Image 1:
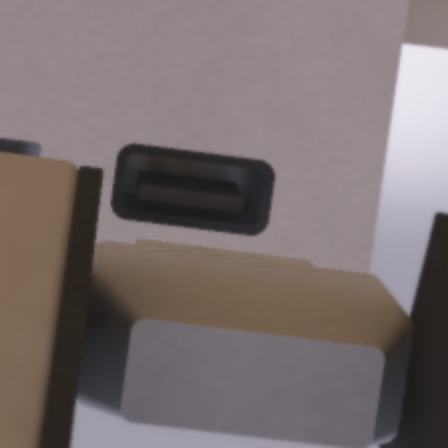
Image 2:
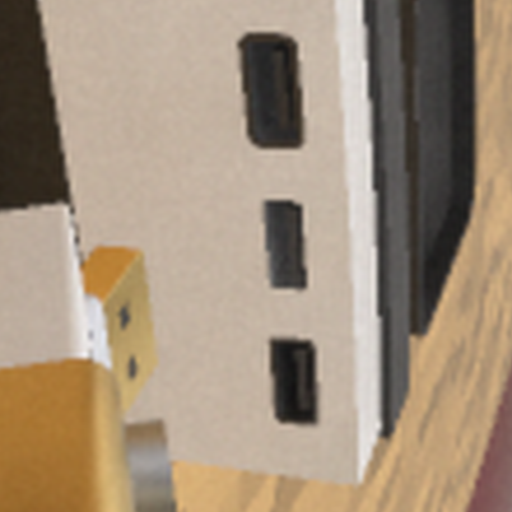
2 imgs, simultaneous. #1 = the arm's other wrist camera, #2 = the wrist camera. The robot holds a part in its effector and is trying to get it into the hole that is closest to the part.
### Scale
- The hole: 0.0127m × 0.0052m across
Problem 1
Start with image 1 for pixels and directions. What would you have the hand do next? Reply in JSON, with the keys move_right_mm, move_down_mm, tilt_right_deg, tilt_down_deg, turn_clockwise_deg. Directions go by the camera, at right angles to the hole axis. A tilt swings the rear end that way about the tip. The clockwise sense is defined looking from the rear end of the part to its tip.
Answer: {"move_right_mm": 0.0, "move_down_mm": -0.1, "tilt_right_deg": 0, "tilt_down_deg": 0, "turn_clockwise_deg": 0}
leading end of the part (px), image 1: [220, 281]
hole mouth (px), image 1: [193, 189]
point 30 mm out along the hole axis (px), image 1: [208, 240]
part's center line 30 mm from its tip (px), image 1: [252, 382]
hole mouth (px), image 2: [272, 92]
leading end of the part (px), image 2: [128, 304]
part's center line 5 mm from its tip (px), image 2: [107, 335]
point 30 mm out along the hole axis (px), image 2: [189, 213]
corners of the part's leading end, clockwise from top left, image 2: [95, 243], [144, 247], [159, 363], [113, 358]
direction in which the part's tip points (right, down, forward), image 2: [0.43, -0.53, 0.73]
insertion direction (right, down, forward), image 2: [0.43, -0.53, 0.73]
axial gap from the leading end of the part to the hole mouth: 47.1 mm
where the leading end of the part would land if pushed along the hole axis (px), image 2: [273, 92]
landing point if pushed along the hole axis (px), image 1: [192, 191]
